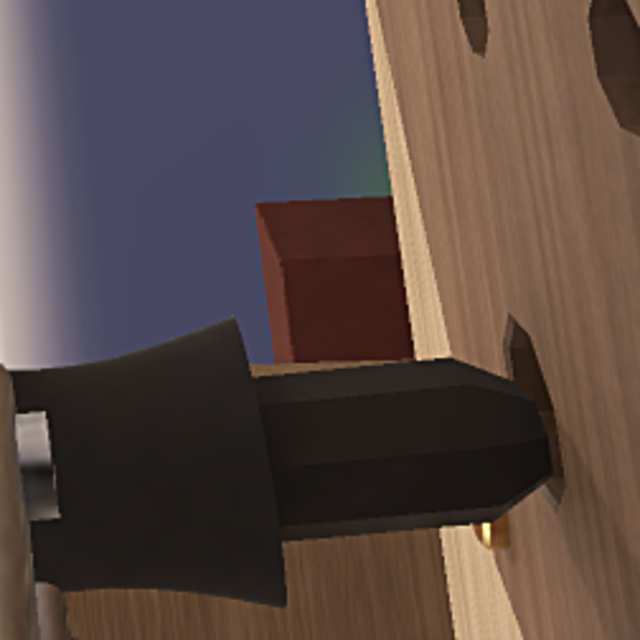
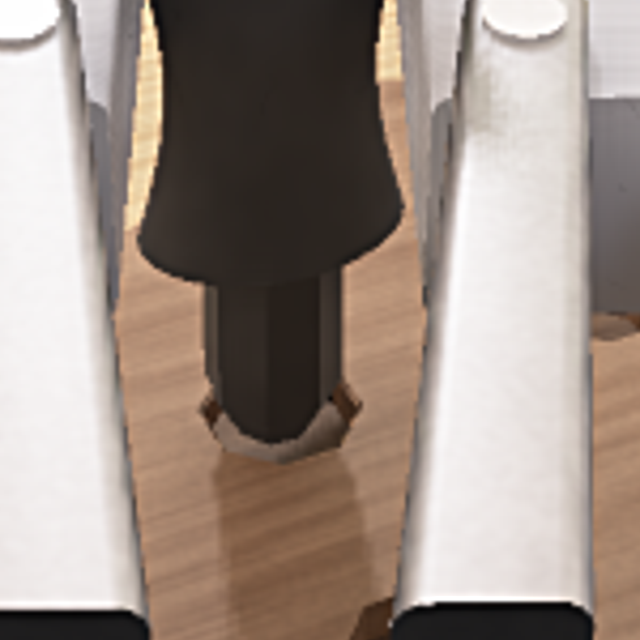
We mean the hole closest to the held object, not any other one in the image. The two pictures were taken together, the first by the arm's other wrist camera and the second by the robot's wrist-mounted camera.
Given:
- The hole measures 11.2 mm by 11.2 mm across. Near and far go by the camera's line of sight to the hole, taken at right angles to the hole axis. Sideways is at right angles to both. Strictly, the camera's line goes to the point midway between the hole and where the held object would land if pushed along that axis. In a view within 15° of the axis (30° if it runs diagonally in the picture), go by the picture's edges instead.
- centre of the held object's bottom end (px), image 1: (533, 432)
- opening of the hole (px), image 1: (531, 410)
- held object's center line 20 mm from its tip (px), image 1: (251, 459)
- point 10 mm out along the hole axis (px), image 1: (387, 413)
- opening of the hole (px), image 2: (280, 407)
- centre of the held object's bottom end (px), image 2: (273, 415)
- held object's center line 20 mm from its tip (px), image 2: (272, 215)
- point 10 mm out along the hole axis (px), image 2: (281, 303)
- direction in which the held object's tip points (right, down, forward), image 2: [-0.01, 0.85, 0.52]
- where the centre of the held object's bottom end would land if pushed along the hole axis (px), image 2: (273, 419)
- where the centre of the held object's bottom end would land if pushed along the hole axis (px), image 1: (538, 431)

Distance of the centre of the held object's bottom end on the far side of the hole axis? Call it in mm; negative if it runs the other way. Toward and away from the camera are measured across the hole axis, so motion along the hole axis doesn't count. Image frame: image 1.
-0.5

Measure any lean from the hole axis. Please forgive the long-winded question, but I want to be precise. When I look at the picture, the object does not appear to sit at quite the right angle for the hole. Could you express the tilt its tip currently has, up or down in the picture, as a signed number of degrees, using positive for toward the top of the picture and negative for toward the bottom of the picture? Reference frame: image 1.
+4°

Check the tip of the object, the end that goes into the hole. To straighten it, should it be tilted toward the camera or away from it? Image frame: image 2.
Toward the camera

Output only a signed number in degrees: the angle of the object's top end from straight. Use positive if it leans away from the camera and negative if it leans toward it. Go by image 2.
-5
